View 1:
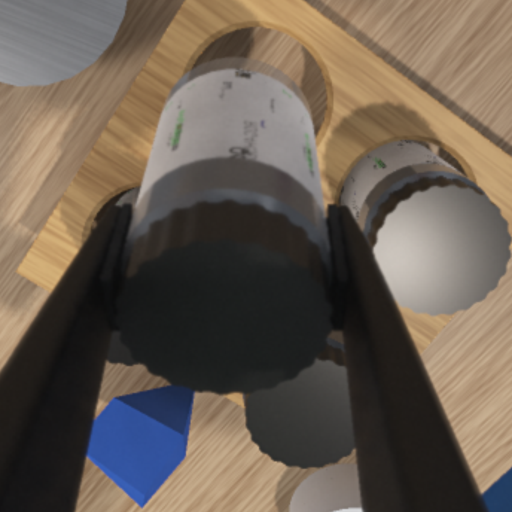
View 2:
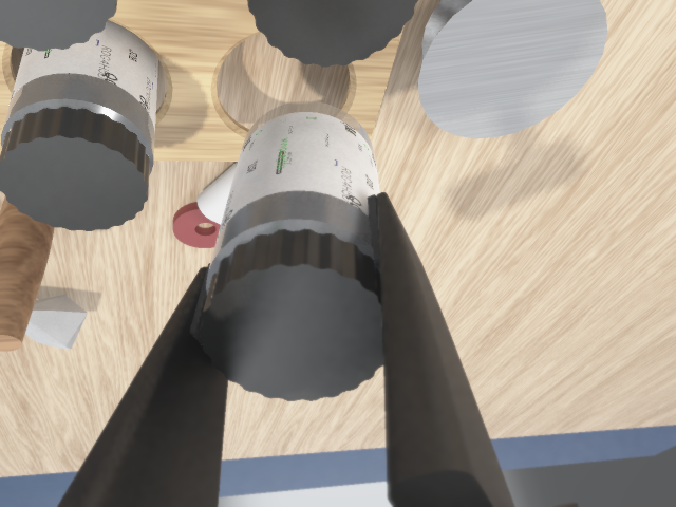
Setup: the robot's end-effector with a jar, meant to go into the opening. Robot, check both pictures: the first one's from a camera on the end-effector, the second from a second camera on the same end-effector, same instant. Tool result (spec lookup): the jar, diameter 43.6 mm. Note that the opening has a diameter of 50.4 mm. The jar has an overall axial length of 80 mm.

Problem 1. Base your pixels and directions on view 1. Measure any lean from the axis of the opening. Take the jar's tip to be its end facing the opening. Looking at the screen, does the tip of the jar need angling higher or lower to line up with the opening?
Lower
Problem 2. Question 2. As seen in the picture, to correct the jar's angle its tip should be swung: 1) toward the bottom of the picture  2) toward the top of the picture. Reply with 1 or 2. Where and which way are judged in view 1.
1
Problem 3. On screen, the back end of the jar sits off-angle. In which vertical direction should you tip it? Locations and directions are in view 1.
Up
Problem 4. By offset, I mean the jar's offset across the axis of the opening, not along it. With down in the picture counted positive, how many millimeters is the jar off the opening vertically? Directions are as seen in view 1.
2.4 mm
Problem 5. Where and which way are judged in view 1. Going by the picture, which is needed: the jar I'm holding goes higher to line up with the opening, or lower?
higher
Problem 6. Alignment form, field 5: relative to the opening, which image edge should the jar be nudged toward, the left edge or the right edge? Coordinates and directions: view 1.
Right edge
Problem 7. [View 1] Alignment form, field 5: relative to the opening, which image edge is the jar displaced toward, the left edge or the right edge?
Left edge
